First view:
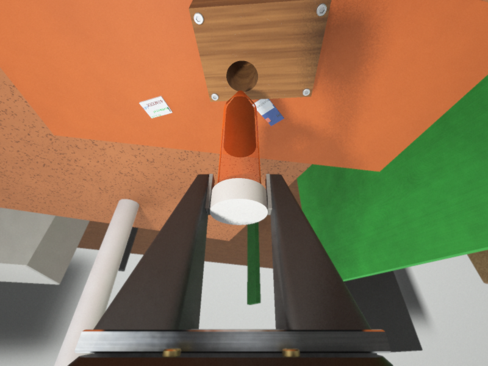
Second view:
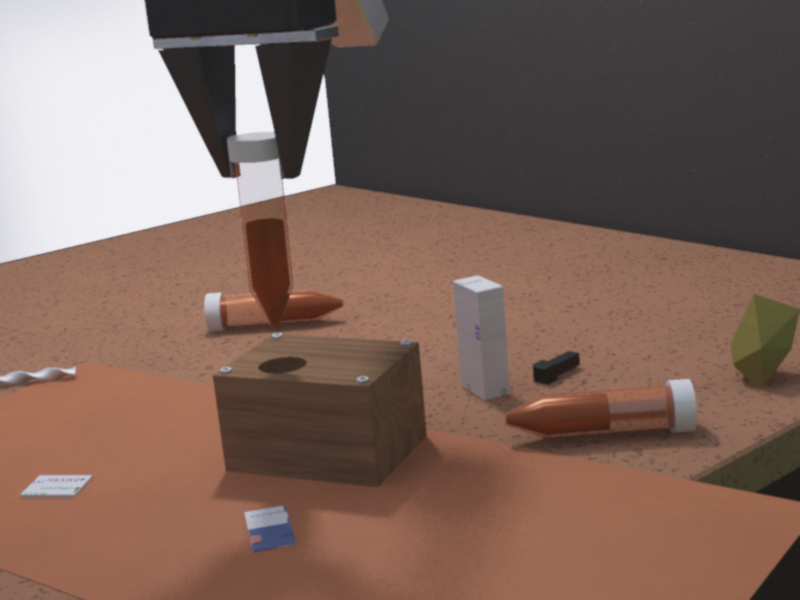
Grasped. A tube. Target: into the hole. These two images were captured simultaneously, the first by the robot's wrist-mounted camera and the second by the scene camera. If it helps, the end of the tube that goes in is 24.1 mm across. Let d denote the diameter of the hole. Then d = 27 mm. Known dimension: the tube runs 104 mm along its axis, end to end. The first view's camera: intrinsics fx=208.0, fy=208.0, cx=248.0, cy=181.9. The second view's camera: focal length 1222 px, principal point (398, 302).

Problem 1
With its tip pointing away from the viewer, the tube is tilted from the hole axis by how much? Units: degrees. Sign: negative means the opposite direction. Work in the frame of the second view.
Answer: 0
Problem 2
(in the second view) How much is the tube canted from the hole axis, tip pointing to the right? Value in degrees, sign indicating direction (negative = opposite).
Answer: -1
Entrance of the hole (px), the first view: (242, 77)
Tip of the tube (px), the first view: (240, 94)
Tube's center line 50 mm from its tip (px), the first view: (239, 138)
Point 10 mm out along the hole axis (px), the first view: (242, 83)
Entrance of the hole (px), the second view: (282, 365)
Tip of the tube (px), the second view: (275, 324)
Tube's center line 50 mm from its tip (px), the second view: (265, 235)
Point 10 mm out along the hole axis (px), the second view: (280, 347)
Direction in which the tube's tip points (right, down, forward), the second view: [0.07, 0.95, 0.29]
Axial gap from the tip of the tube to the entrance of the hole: 23.5 mm
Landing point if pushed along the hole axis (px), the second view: (280, 365)
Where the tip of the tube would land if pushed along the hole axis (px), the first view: (241, 78)
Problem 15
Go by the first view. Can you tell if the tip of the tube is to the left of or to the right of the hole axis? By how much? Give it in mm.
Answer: Left, 0.9 mm
